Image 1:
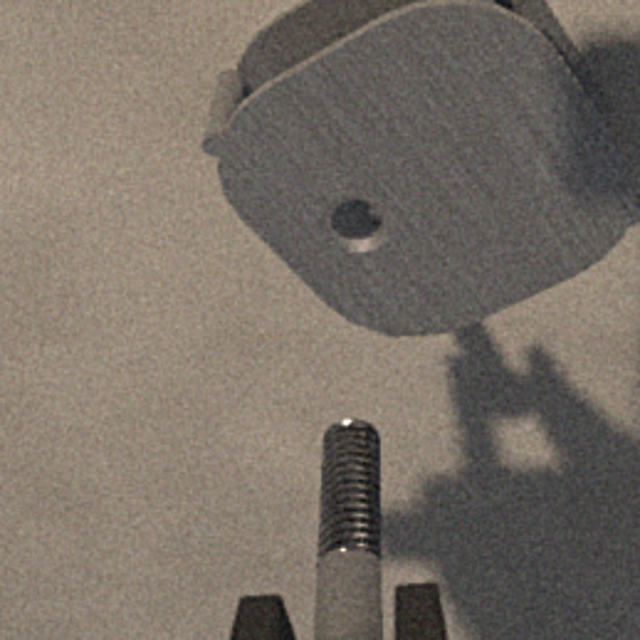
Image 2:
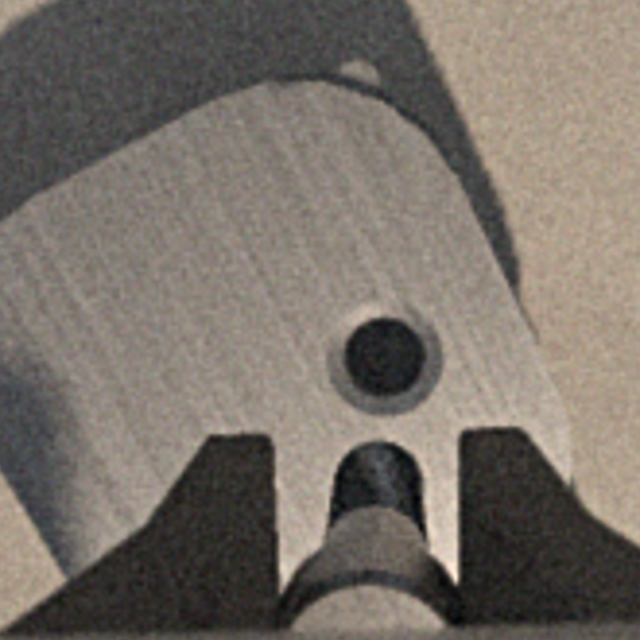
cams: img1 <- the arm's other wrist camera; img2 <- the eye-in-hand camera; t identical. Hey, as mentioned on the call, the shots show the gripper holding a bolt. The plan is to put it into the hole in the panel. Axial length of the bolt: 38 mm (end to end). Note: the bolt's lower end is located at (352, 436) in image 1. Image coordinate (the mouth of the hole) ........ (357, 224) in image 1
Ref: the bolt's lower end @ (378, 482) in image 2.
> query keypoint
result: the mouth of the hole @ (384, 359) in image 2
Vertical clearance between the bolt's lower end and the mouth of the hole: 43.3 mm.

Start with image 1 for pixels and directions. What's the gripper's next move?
Shift the bolt 1.4 mm further from the camera. Then push it straight in.
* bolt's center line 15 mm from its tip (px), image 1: (349, 543)
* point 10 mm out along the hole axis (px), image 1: (356, 265)
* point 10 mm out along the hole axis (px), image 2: (383, 379)
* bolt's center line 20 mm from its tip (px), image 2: (374, 565)
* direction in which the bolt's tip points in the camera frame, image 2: [0.03, -0.34, 0.94]
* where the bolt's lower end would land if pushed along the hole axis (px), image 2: (385, 372)
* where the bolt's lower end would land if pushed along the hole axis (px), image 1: (355, 218)
